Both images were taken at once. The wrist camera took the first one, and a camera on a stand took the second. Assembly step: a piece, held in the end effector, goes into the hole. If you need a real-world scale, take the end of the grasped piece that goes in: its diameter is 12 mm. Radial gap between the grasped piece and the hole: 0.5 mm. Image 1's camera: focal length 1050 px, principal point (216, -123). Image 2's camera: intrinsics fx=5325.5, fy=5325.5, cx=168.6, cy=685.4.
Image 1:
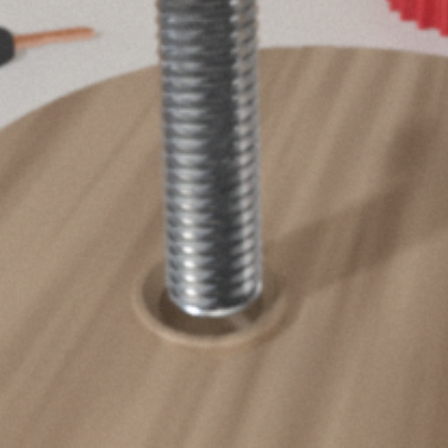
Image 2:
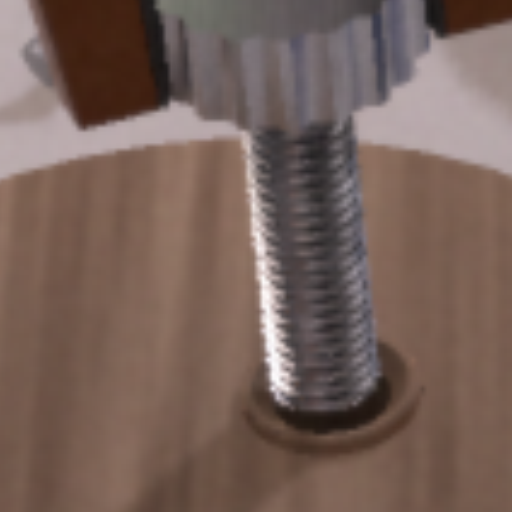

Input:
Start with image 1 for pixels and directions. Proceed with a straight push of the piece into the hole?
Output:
Yes. It's lined up and straight, so slide it straight in.
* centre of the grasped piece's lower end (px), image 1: (214, 288)
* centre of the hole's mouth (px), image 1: (210, 288)
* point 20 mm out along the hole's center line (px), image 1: (206, 144)
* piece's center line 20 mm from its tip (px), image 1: (210, 143)
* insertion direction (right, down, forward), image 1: [0.02, 0.96, 0.28]
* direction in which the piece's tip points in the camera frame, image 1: [0.02, 0.96, 0.28]
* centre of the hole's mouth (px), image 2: (330, 382)
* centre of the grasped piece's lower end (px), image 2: (325, 381)
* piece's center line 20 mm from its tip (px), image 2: (310, 236)
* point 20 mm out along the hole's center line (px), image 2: (314, 237)
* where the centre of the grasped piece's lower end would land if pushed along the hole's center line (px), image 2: (325, 382)
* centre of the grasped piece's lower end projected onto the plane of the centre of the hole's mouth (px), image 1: (214, 289)
